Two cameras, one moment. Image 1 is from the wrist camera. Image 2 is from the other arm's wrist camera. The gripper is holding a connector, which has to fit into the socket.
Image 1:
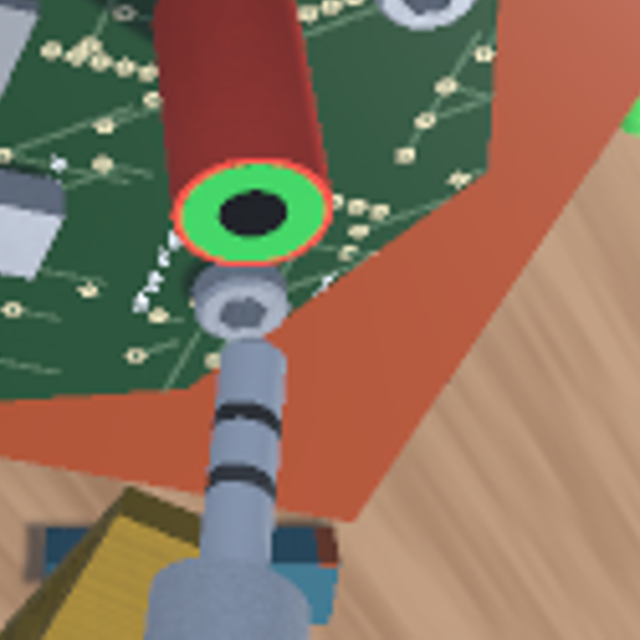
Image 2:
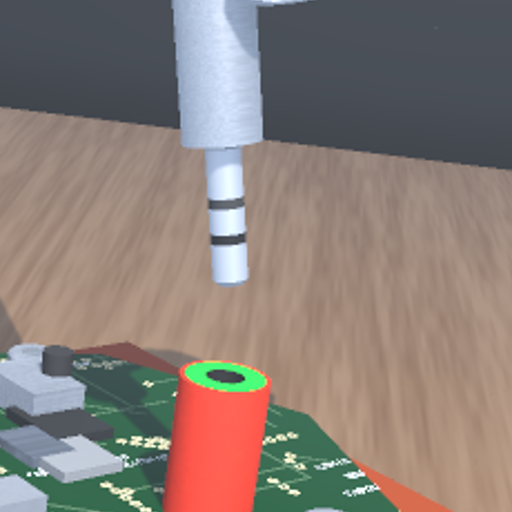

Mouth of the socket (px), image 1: (253, 213)
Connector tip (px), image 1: (254, 351)
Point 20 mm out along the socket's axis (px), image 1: (300, 542)
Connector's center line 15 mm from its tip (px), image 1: (227, 624)
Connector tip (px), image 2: (230, 284)
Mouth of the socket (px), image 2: (225, 376)
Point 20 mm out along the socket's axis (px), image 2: (252, 182)
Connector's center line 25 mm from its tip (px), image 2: (215, 25)
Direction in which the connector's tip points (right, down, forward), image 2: [0.09, 0.95, 0.30]
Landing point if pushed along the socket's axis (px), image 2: (218, 372)
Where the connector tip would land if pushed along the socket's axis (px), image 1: (234, 208)

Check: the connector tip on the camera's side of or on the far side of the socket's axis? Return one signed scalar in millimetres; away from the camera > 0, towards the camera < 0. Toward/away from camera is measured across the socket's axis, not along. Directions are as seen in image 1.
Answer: -0.6

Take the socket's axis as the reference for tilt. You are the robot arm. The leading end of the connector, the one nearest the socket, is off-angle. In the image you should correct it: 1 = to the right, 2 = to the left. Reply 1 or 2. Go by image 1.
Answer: 2

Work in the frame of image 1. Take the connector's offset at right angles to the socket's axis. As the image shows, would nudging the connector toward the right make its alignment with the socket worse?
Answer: No

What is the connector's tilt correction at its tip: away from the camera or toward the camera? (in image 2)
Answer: The tip needs 4° away from the camera.

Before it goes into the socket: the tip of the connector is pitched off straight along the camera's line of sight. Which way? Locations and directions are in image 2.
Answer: Toward the lens
